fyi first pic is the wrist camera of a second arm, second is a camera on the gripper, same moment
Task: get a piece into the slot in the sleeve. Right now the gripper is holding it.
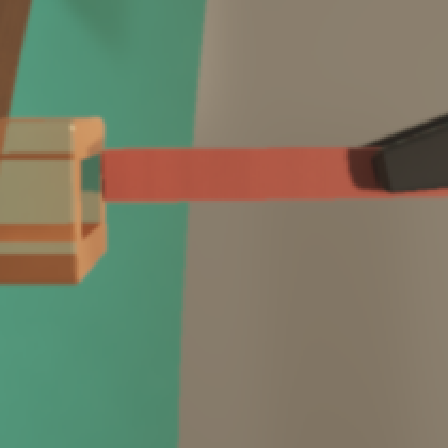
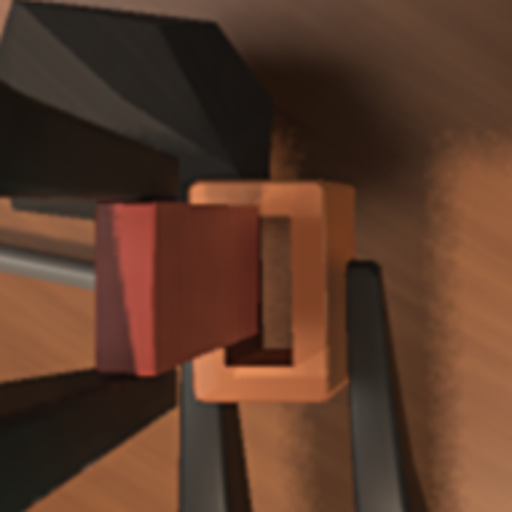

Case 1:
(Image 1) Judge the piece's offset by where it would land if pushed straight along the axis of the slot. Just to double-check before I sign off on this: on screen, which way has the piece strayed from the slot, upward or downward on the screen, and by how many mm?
Upward, 2.5 mm
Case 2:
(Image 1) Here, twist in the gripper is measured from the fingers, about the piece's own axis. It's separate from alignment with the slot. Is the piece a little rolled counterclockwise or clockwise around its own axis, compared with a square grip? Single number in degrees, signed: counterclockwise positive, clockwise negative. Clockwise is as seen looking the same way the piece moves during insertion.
0
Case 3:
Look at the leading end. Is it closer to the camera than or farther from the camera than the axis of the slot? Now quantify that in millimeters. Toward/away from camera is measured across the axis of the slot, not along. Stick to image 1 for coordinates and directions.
Farther, 3.0 mm
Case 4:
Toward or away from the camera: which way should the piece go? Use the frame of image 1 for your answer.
Toward the camera
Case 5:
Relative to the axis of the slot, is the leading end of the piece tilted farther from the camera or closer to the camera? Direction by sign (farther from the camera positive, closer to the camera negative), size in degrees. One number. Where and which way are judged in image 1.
0
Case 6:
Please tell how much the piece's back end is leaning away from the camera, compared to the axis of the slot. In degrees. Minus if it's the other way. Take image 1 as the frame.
0
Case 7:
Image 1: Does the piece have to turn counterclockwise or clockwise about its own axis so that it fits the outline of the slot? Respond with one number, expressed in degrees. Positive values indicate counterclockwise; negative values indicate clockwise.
+2
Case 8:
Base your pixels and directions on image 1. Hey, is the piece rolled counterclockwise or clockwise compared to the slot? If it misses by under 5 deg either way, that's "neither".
neither
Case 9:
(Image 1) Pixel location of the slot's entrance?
[91, 193]
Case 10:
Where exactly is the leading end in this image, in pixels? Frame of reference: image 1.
[109, 173]
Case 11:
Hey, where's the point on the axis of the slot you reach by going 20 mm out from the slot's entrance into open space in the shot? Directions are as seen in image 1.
[246, 192]
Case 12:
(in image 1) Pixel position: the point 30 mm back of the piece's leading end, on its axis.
[337, 171]
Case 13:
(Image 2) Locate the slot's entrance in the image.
[256, 292]
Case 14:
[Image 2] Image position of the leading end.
[235, 268]
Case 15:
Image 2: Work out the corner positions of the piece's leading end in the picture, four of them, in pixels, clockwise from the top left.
[214, 204], [259, 205], [258, 332], [213, 331]
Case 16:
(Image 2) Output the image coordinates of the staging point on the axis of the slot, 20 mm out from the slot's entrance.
[218, 302]
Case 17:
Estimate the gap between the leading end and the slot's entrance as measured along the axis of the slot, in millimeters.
2.0 mm
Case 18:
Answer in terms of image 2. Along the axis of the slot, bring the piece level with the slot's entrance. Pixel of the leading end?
[239, 267]
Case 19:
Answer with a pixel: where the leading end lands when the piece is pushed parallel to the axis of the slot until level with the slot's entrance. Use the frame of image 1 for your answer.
[93, 173]
